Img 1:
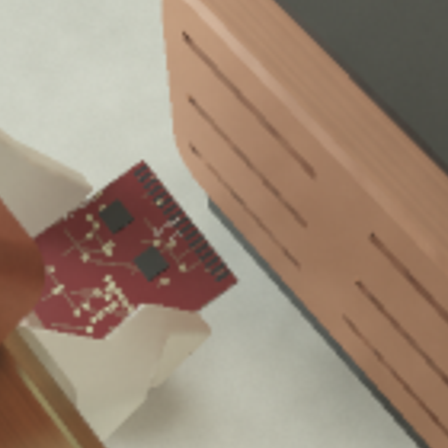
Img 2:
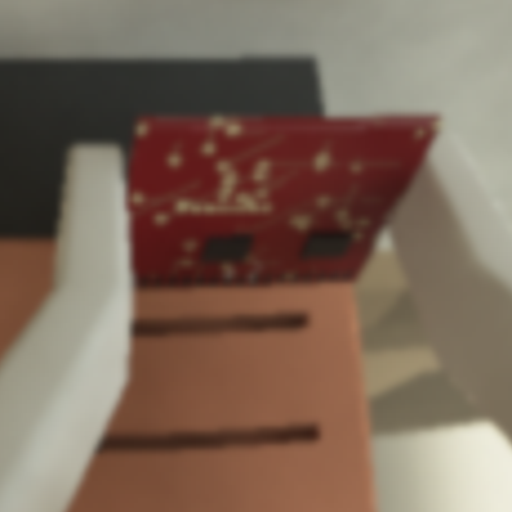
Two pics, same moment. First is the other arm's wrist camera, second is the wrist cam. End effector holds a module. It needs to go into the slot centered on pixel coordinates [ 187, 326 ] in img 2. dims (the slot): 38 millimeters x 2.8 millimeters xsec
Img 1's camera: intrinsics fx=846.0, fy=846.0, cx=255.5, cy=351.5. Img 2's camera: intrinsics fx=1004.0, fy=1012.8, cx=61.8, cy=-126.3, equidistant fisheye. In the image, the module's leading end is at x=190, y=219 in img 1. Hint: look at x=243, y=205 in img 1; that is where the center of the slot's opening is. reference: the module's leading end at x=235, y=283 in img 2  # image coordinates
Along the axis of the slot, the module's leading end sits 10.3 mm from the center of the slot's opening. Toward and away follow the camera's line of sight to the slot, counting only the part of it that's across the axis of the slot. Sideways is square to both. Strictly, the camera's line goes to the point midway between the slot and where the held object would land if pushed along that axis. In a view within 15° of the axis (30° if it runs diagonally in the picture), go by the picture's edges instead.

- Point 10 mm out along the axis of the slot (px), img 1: x=207, y=229
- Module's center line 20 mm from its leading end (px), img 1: x=117, y=272
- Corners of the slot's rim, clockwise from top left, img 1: x=190, y=142, x=299, y=264, x=298, y=269, x=191, y=149
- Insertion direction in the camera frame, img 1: [0.78, -0.58, 0.24]
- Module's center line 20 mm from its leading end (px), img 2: x=262, y=212
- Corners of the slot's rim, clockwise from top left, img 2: x=62, y=319, x=308, y=311, x=309, y=328, x=62, y=337
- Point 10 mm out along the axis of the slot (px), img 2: x=195, y=308
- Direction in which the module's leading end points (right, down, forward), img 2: [-0.04, 0.77, 0.64]
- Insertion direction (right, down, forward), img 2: [0.00, 0.65, 0.76]
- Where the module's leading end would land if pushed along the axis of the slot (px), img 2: x=225, y=303
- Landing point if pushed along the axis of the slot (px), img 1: x=226, y=194
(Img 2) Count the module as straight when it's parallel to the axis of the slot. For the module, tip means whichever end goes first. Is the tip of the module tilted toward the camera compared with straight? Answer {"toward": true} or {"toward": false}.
{"toward": true}
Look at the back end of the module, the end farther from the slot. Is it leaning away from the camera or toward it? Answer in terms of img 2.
Away
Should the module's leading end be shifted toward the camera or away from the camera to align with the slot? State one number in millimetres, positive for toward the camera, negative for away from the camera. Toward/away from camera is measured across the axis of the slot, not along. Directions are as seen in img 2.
5.8
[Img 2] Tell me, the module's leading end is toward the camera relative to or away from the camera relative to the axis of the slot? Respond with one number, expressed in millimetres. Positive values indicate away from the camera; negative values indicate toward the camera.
5.8
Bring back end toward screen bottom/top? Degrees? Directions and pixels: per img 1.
Toward screen top, 2°
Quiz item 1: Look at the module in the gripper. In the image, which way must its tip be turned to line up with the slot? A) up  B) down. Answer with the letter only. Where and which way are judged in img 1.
B
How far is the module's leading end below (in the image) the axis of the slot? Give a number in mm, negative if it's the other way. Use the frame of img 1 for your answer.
-4.0
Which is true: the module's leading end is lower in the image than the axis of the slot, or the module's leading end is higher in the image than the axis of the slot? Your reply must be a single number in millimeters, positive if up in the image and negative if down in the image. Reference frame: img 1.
4.0
